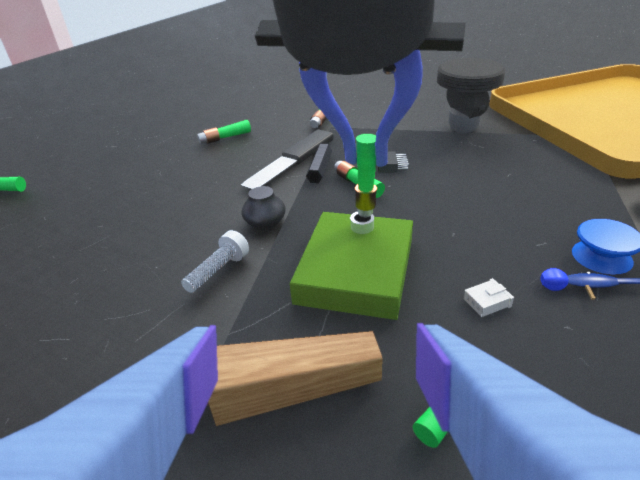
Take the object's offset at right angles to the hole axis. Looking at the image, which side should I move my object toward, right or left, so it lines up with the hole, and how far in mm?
Left, 1.8 mm
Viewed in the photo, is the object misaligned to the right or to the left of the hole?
Right
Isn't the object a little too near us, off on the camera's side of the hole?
No
